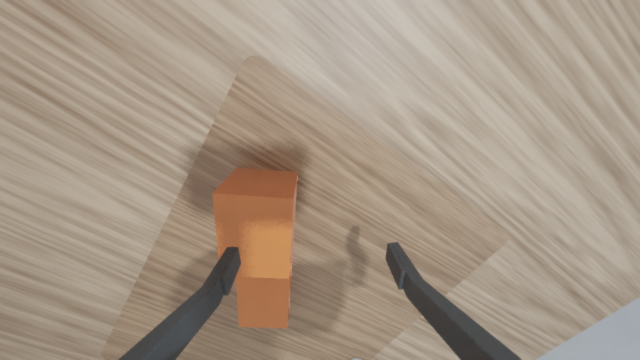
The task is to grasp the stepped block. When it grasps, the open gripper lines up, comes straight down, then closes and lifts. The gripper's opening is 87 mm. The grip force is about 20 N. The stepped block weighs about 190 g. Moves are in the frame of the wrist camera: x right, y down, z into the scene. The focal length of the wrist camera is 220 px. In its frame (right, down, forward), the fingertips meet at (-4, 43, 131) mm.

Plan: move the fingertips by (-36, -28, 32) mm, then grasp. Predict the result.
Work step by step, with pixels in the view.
Open fingertips: (206, 202) and (324, 200)
Their height above the table: 17 mm
Way in: clear.
The fingers overlap it by 29 mm from their tips.
Width at the pads: 48 mm
Once gripped, the pads press on it about 5° from head-on.
Weight: about 190 g
Center of mass: (263, 246), 41 mm horizontally from the middle of where it's gripped
The pads can hold that.
Answer: It's held firmly, and lifts cleanly.

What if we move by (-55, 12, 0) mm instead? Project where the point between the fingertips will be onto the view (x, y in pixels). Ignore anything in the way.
(221, 272)

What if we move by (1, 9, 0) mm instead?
(316, 267)
